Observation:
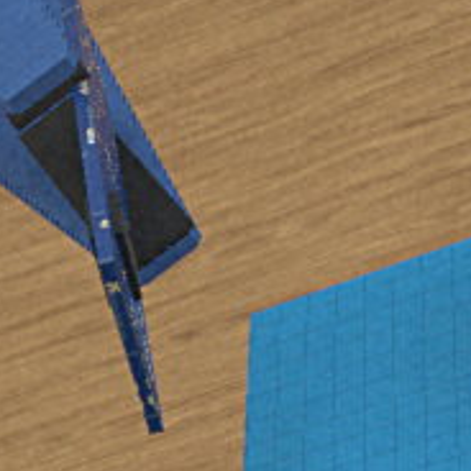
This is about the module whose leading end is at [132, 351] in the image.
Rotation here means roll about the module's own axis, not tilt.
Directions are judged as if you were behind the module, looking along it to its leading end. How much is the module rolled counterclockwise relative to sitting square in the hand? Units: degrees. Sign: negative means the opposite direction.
18
